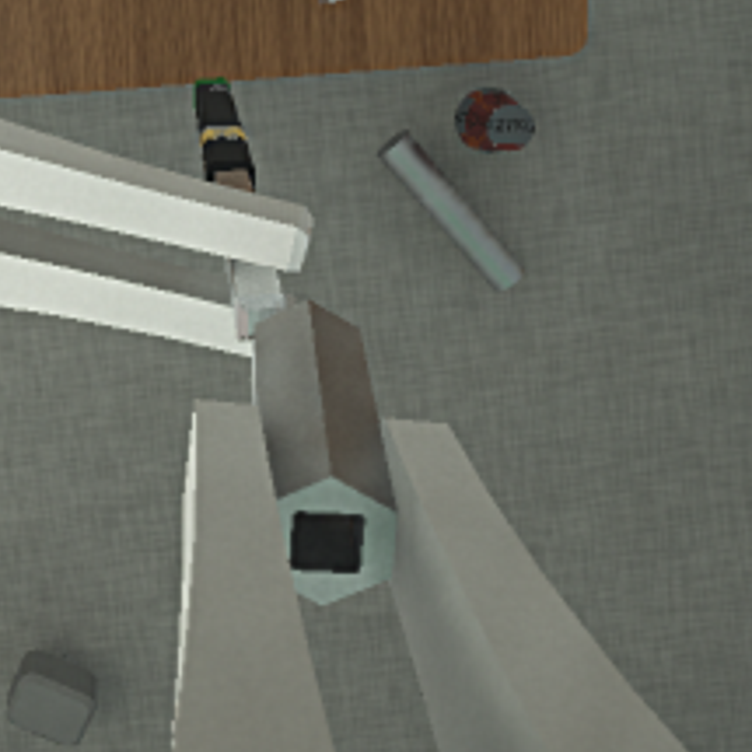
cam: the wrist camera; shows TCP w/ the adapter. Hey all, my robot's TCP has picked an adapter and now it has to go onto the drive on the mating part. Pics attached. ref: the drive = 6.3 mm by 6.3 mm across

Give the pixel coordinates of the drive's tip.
x=261, y=321
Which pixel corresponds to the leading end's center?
x=304, y=352
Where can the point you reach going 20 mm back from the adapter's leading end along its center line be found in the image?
x=315, y=447
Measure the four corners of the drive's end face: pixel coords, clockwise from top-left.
x=240, y=303, x=280, y=301, x=281, y=339, x=241, y=341
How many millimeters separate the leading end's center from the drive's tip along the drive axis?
11.5 mm
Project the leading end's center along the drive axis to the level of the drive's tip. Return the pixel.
x=295, y=320
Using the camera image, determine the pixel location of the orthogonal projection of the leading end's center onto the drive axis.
x=268, y=353
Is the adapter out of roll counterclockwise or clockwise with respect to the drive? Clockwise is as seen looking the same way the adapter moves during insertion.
Clockwise
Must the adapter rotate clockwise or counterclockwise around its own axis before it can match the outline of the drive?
Counterclockwise
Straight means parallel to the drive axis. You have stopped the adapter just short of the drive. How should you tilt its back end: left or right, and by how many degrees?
Right, 5°
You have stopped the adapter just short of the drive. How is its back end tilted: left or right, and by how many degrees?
Left, 5°
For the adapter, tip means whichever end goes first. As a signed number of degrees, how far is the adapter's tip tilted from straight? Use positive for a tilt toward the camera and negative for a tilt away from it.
+8°
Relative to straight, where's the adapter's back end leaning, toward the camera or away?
It's leaning away from the camera.
